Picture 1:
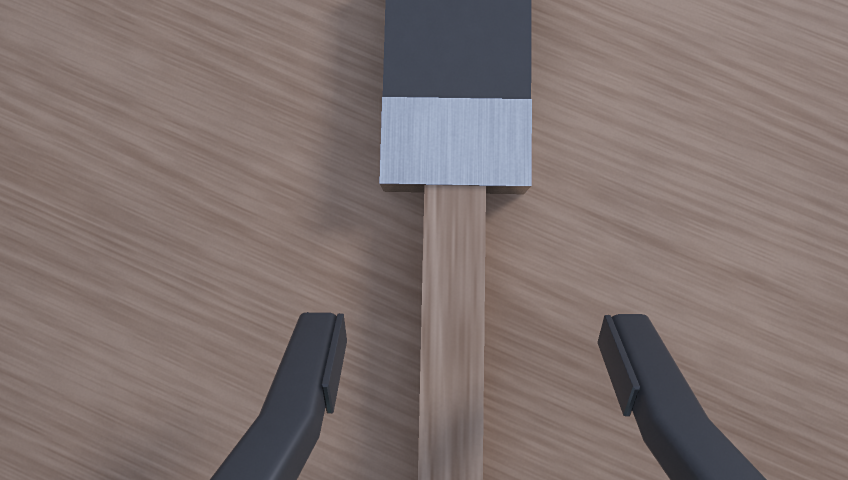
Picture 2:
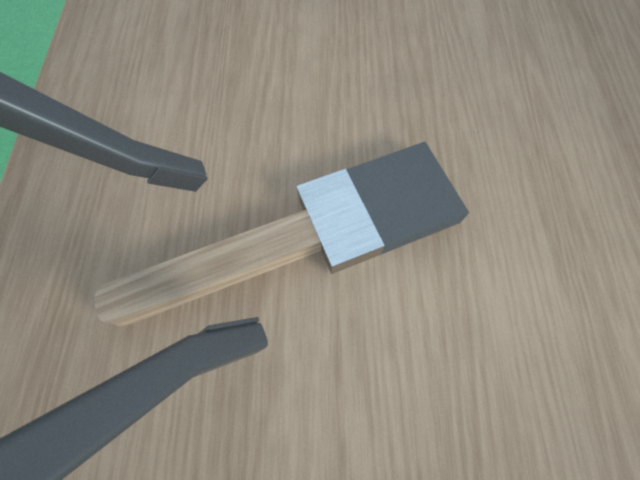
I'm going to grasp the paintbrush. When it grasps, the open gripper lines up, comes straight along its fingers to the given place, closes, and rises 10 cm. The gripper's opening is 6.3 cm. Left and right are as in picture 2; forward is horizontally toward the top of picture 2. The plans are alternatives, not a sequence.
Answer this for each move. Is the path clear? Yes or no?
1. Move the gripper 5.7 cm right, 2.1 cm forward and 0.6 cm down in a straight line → Yes
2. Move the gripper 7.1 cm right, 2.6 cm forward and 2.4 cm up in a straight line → Yes
